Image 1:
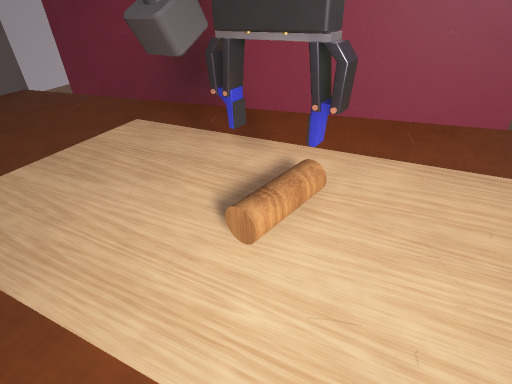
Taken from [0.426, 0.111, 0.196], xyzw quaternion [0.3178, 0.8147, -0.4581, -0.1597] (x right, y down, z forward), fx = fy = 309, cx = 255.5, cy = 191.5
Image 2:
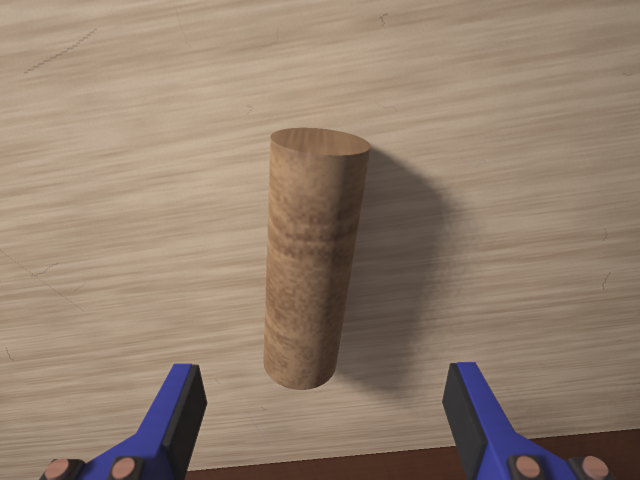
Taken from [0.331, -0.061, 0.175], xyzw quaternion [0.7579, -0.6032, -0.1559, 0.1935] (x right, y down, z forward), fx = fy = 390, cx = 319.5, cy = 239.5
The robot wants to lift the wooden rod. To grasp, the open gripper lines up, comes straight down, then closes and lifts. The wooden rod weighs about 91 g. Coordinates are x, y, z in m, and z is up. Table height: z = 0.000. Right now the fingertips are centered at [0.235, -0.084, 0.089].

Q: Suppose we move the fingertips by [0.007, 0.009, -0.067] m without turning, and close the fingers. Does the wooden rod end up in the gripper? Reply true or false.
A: true
